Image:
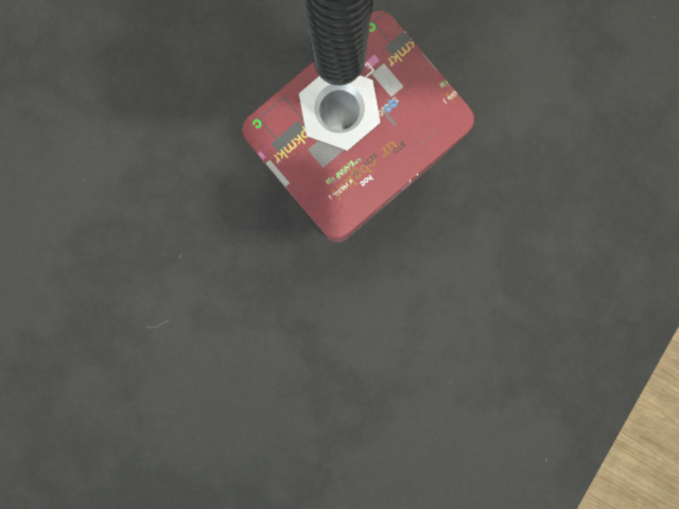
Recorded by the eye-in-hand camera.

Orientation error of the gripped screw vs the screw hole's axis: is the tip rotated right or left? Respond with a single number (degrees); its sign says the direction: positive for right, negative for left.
0
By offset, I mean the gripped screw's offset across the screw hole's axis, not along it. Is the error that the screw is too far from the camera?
No
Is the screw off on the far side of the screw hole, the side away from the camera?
No
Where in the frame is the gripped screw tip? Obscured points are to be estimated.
[339, 61]
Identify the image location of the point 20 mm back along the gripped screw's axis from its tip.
[339, 12]
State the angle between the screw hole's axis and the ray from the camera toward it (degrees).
24°
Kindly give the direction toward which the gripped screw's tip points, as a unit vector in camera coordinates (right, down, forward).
[0.00, 0.00, 1.00]
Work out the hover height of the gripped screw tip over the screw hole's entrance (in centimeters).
3.46 cm
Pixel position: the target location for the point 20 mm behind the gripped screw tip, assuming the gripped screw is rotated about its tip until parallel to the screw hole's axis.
[339, 12]
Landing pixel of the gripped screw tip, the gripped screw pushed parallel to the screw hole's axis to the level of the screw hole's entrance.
[339, 110]
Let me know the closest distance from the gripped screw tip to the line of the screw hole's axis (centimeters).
0.12 cm
